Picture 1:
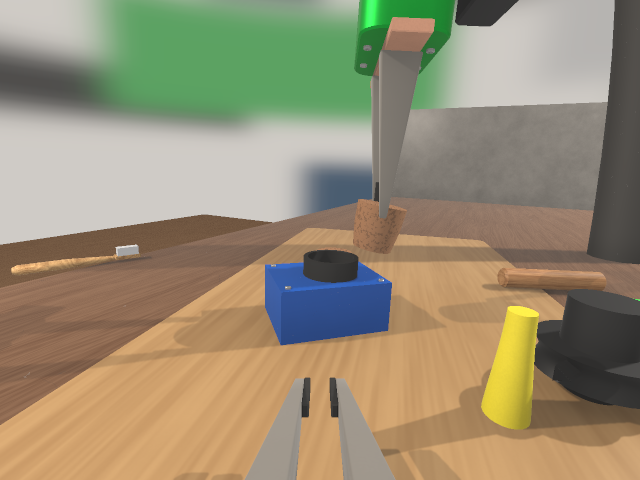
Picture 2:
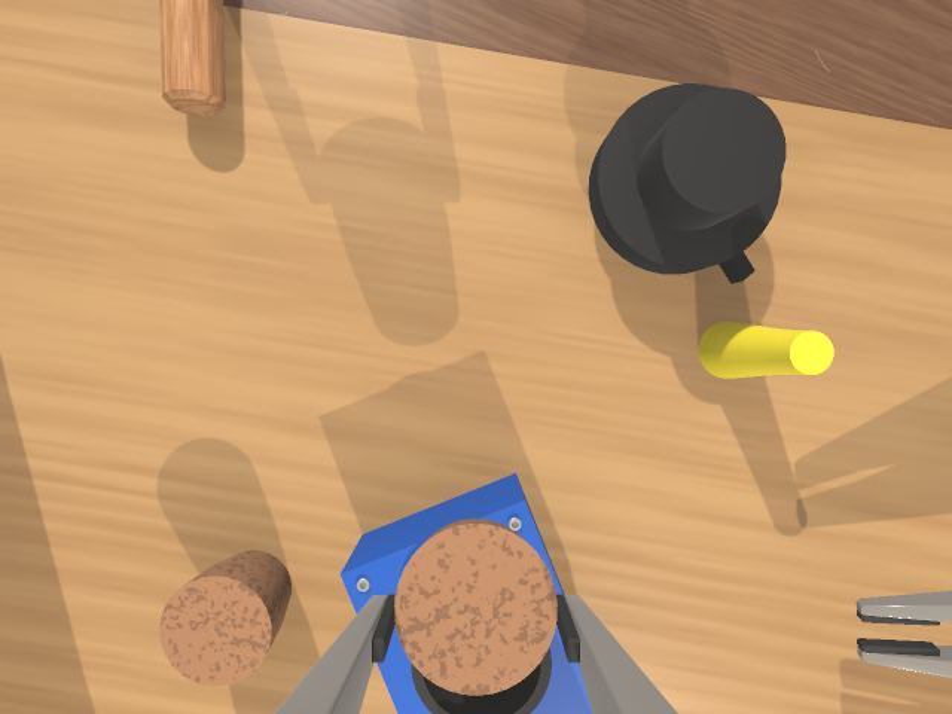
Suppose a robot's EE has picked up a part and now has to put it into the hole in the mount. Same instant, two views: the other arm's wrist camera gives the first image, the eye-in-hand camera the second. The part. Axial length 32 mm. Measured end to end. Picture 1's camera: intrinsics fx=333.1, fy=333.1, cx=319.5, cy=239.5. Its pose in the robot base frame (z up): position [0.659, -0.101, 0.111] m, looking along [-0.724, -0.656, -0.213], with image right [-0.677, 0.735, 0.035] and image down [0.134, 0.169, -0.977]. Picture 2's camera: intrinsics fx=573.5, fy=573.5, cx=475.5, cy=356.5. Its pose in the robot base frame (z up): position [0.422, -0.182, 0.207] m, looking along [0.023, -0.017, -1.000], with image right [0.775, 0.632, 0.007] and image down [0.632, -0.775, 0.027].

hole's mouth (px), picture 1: [331, 256]
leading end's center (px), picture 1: [371, 247]
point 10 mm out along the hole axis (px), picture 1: [331, 242]
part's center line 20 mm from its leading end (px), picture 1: [378, 220]
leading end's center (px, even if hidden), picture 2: [475, 573]
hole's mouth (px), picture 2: [481, 664]
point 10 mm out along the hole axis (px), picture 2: [482, 685]
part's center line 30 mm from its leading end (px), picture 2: [475, 605]
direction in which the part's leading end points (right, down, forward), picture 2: [-0.01, 0.15, 0.99]
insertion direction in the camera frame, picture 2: [-0.01, -0.03, 1.00]
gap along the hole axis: 0.75 cm
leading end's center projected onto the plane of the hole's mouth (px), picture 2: [474, 563]
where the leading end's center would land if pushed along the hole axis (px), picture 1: [370, 257]
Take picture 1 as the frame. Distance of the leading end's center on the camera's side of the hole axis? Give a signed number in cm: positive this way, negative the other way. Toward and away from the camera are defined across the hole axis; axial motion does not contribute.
-0.32
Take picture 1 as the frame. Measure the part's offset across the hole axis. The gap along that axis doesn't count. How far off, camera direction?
3.2 mm too far from the camera.
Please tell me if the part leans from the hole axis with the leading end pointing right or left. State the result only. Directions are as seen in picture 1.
left
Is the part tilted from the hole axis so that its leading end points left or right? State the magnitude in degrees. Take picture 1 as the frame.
left, 10°
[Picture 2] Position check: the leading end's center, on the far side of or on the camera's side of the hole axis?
camera's side
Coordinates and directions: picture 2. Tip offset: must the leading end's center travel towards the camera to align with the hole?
no
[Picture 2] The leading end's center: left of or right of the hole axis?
left
